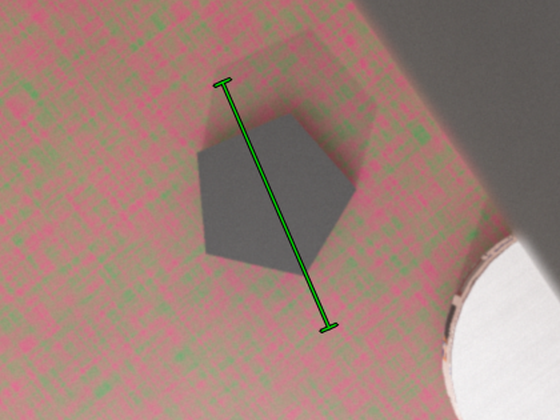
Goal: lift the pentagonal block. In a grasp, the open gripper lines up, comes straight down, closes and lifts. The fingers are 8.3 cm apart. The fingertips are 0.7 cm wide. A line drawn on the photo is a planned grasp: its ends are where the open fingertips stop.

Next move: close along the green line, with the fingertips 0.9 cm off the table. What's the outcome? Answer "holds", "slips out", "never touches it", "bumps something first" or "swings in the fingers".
holds
